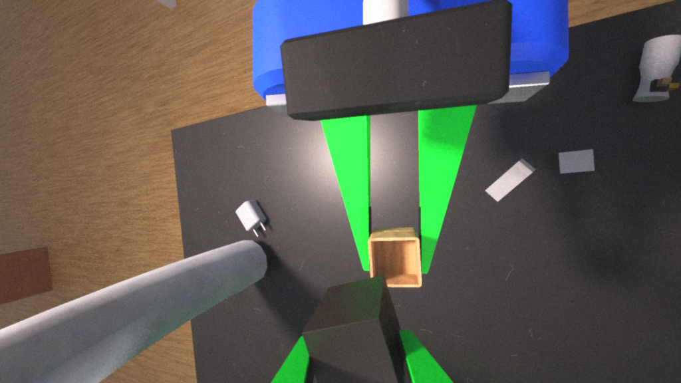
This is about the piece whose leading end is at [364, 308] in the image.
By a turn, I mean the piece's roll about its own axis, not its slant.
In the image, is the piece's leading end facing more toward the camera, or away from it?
away
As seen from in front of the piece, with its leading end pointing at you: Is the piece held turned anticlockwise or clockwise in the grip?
clockwise
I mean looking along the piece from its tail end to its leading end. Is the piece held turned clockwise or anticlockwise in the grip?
anticlockwise
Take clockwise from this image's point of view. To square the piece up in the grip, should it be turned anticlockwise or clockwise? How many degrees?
14° clockwise
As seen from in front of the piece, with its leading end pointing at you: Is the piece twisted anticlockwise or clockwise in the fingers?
clockwise
